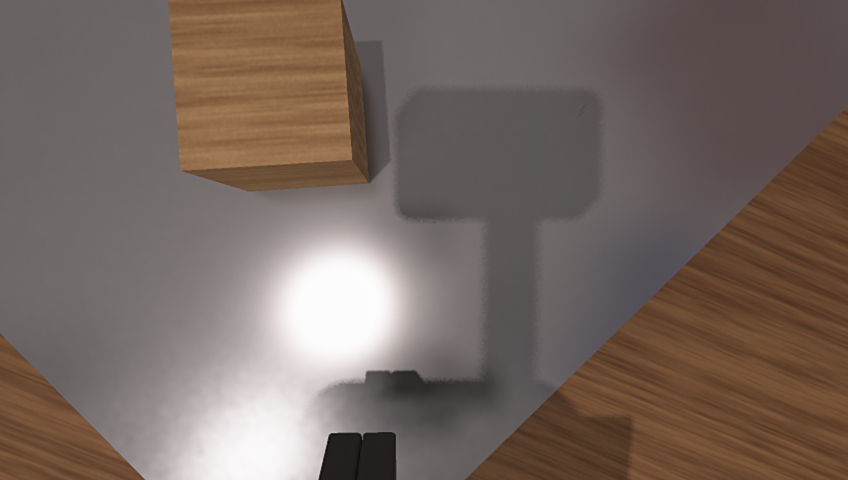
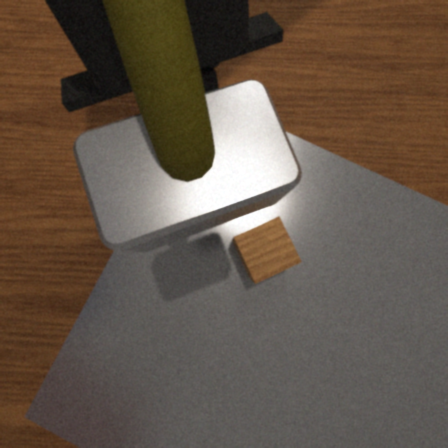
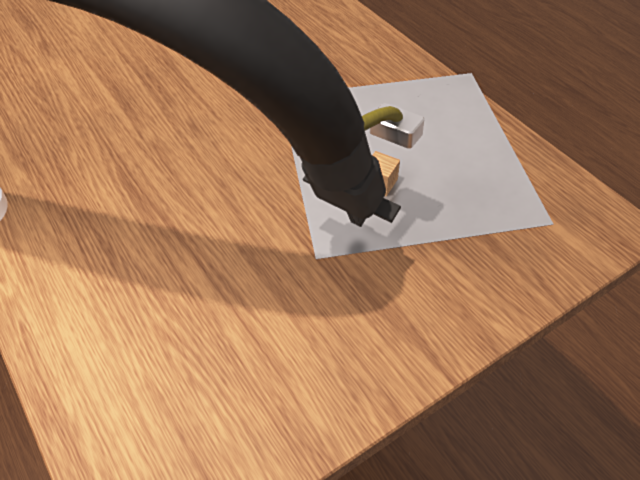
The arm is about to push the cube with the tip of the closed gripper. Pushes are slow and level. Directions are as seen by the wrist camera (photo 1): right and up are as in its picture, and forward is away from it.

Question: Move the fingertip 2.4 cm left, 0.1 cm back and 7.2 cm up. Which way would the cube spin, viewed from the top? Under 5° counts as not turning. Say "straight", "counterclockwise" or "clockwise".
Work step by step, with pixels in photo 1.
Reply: The push goes from [363, 465] to [253, 143].
In photo 1, it goes mostly up.
The center of mass is at [286, 108]. Projected to the push's height, it's at [276, 97].
The push's line passes left of the center of mass.
Pushing up, left of the center of mass, turns it clockwise.
Answer: clockwise
